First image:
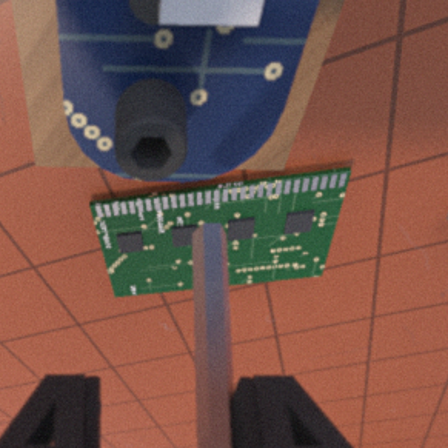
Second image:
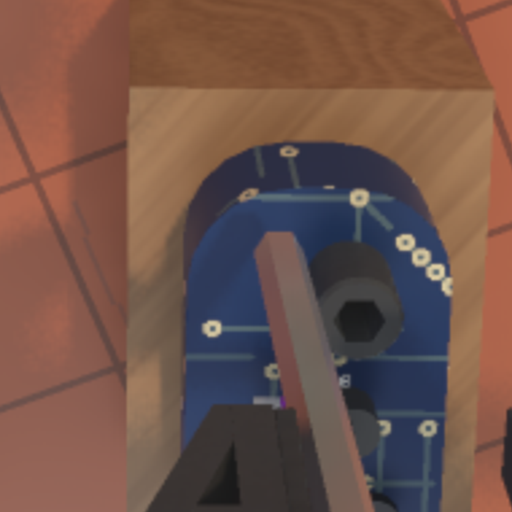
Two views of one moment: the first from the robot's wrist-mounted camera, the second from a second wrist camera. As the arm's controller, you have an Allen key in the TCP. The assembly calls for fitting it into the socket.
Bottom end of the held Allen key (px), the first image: (209, 232)
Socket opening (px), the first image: (151, 153)
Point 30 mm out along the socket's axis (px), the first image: (157, 376)
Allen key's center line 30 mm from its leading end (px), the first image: (216, 441)
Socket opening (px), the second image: (359, 321)
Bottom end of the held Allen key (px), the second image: (278, 249)
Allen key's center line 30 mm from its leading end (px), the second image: (336, 493)
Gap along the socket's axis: 3.0 mm
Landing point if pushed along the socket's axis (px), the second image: (274, 231)
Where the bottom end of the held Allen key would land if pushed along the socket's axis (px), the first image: (207, 214)
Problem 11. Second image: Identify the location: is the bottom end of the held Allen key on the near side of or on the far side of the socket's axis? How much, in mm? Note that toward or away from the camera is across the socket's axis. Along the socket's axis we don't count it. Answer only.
Near side, 11.1 mm
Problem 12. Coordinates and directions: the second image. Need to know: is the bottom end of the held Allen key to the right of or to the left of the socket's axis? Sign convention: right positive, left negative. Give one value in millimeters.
-6.0
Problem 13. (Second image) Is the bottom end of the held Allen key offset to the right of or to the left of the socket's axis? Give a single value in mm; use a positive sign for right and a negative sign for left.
-6.0
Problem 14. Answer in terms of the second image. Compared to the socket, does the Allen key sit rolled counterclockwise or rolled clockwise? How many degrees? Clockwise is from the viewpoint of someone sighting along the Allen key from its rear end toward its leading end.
Counterclockwise, 0.4 degrees
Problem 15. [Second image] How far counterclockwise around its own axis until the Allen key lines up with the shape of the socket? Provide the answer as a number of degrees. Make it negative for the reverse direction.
-0.4
